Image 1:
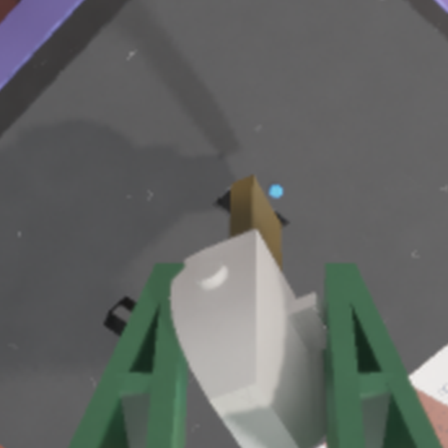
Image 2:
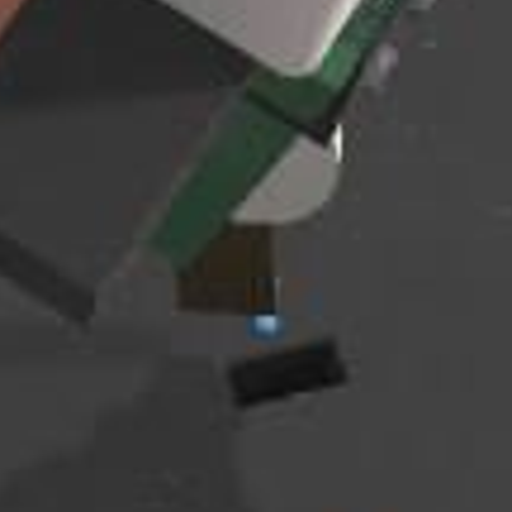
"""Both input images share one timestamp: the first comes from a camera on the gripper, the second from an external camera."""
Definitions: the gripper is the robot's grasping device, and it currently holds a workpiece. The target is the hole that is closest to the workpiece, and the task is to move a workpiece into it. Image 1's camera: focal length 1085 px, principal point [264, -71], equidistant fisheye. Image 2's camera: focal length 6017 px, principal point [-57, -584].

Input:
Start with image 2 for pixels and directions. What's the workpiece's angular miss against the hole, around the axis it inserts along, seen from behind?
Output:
20.7 degrees clockwise
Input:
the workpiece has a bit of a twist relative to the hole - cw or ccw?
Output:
cw
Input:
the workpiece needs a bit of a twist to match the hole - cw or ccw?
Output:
ccw
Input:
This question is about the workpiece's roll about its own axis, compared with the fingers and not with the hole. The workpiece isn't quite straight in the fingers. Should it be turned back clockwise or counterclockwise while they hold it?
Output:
It should be turned back clockwise, 25.7 degrees.
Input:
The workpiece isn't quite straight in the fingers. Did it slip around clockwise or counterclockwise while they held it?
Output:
It slipped around counterclockwise, 25.7 degrees.
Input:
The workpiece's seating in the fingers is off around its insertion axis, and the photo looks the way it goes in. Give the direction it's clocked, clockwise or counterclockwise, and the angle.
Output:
counterclockwise, 25.7°
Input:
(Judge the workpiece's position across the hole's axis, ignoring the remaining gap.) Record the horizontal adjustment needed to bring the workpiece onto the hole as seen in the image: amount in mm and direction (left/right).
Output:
6 mm right
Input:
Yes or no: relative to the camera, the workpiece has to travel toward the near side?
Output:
Yes
